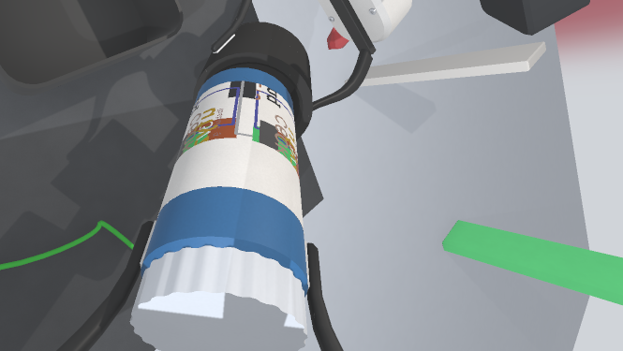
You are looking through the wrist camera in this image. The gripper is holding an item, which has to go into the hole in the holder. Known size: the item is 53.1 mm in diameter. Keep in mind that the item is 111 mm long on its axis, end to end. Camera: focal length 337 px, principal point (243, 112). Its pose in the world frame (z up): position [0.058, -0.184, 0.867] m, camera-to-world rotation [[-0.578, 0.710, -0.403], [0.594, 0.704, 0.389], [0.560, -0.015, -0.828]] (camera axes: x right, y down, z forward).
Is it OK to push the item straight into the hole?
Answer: Not yet. Tilt the item's back end 3.6° to the left, pivoting on its leading end. Move the item 4.1 mm to the right and 8.5 mm further from the camera. Then guide it straight in.
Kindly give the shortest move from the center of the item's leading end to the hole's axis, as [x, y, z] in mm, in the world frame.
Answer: [2.0, 8.8, -2.6]
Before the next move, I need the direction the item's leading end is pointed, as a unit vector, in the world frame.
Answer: [-0.78, -0.06, -0.62]
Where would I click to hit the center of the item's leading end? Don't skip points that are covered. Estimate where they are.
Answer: (244, 108)
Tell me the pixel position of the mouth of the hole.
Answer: (251, 108)
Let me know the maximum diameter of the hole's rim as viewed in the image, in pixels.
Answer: 95
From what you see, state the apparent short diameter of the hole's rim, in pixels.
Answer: 78
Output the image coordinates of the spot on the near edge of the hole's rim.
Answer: (260, 66)
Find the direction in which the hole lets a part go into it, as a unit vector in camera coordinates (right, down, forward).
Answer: [0.13, -0.56, 0.82]
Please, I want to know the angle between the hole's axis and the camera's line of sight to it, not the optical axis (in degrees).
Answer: 34.0
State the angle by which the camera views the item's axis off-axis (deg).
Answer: 36.0
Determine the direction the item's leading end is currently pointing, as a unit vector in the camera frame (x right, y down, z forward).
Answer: [0.07, -0.59, 0.80]
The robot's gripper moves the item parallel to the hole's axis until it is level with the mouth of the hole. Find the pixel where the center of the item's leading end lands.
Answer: (247, 94)
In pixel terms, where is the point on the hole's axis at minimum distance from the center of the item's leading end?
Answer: (249, 122)
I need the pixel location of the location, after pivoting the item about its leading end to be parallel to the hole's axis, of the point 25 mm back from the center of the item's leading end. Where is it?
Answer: (237, 136)
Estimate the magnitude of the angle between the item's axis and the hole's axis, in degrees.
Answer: 3.9
